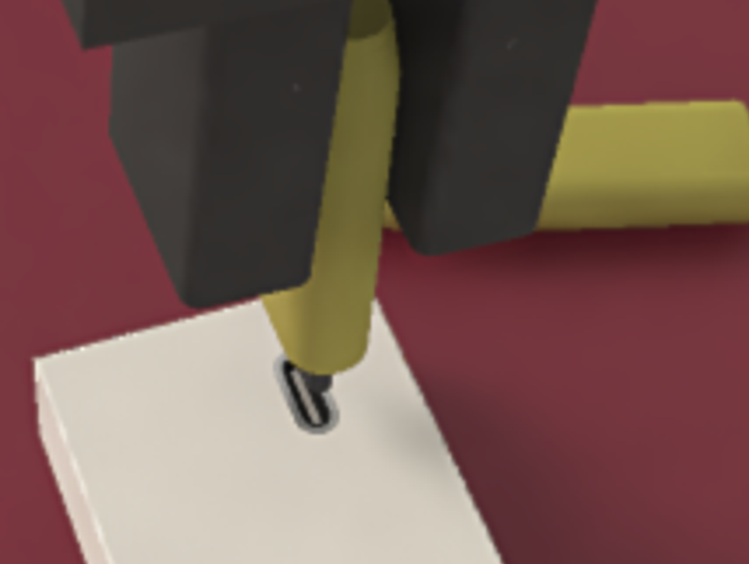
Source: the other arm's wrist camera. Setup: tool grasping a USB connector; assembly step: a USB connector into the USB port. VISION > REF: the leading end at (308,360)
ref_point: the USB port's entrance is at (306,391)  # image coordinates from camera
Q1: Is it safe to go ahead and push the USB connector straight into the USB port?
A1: Yes. It's lined up and straight, so push it straight in.

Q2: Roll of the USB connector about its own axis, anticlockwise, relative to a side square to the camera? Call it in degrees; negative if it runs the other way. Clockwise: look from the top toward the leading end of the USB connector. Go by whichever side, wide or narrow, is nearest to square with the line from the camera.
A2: 24

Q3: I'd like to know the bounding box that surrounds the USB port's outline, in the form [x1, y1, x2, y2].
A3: [281, 356, 331, 427]

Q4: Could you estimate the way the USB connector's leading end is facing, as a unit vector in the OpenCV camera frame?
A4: [0.03, 0.56, 0.83]

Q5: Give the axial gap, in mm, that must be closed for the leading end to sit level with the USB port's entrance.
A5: 5.2 mm

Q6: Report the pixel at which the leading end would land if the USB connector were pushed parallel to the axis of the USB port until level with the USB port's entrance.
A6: (305,392)

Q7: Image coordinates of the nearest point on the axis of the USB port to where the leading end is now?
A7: (308,359)
